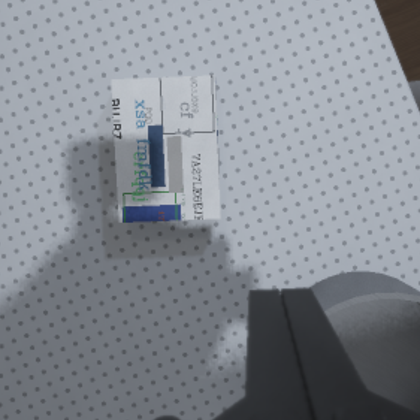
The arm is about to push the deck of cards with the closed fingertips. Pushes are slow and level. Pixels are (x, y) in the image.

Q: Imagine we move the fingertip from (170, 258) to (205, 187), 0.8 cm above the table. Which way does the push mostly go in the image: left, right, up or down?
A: up

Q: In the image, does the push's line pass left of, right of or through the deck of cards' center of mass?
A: Right of it

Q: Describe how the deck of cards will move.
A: It slides, and turns counterclockwise by about 20° (seen from above).
